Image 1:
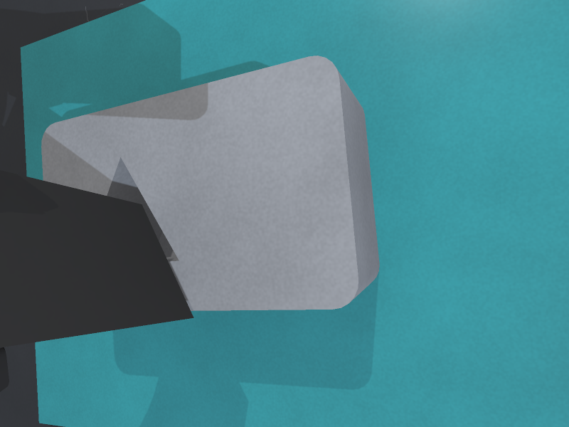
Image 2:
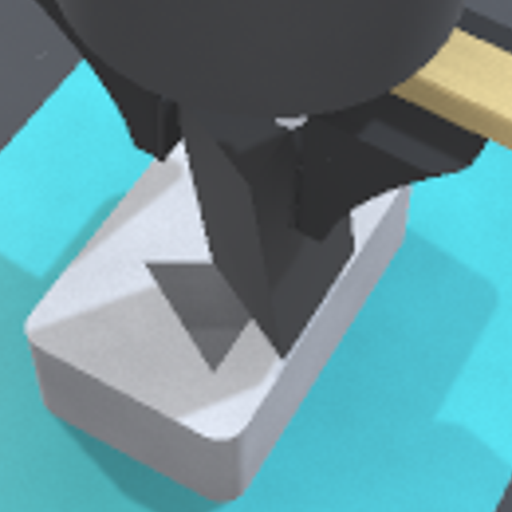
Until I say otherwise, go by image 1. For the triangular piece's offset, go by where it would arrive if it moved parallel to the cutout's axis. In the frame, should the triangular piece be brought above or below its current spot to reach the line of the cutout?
Above
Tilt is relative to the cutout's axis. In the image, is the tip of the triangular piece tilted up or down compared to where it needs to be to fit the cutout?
down
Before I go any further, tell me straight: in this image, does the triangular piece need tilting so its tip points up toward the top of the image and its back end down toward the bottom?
Yes
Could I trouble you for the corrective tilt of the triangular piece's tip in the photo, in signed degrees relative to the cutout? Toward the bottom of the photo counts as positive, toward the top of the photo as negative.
-8°
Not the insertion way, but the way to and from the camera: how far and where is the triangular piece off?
6.2 mm too close to the camera
